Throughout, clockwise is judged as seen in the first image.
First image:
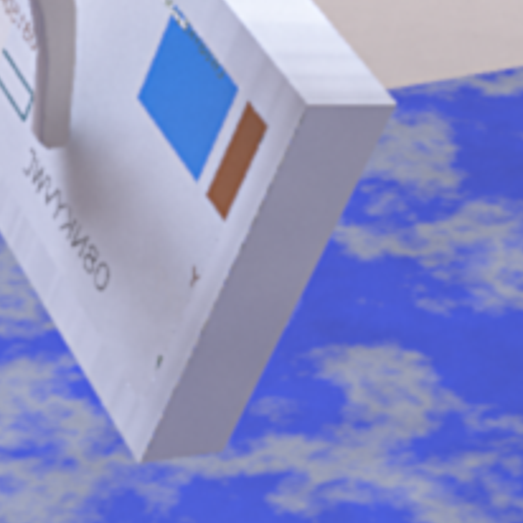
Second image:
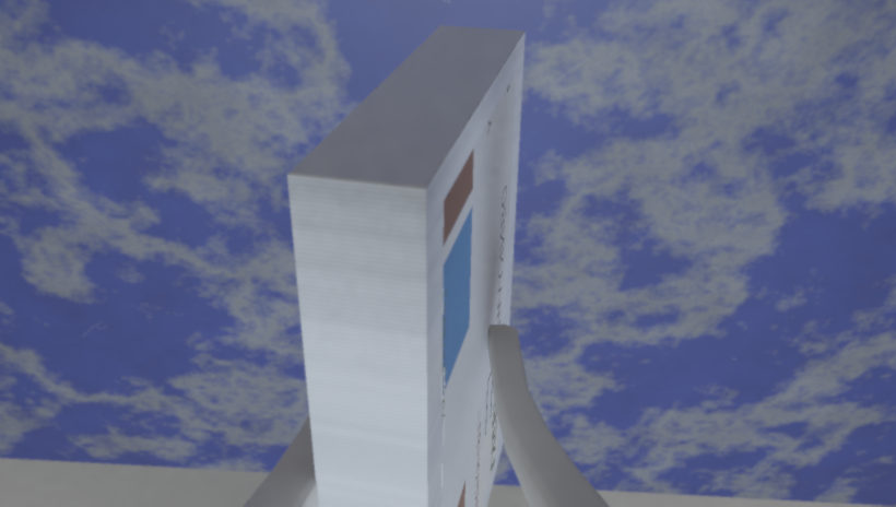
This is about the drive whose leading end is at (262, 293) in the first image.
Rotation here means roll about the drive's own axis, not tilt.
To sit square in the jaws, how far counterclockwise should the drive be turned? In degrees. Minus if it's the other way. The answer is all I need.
15.1
